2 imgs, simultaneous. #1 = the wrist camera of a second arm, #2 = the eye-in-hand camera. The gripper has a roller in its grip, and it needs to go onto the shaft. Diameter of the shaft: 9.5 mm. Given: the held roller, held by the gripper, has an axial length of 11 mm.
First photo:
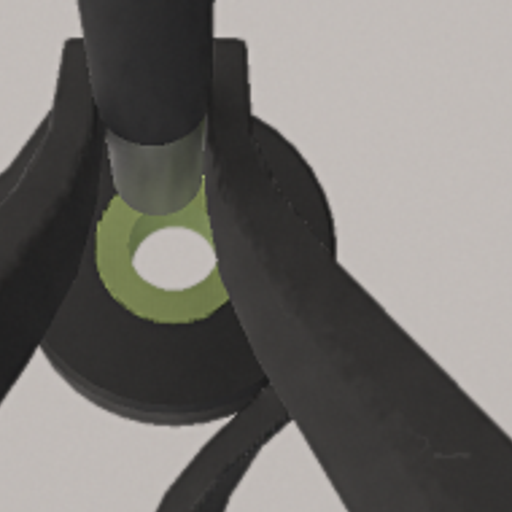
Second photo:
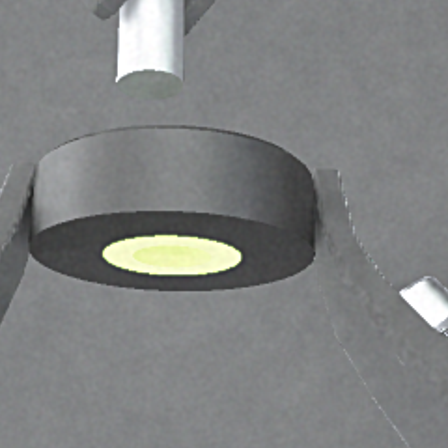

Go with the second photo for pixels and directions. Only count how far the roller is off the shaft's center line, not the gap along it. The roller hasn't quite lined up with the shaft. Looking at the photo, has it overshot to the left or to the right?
It has overshot to the right.
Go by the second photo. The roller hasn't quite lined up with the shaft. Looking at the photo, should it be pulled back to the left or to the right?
It should be pulled back to the left.
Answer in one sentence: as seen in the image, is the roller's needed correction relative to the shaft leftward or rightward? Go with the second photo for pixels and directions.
Its needed correction is leftward.
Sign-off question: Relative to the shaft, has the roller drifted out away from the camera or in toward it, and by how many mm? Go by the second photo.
In toward the camera, 1 mm
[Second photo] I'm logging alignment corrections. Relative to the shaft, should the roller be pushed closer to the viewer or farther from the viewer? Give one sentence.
It should be pushed farther from the viewer.
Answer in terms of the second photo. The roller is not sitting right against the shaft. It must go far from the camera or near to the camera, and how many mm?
Far from the camera, by 1 mm.
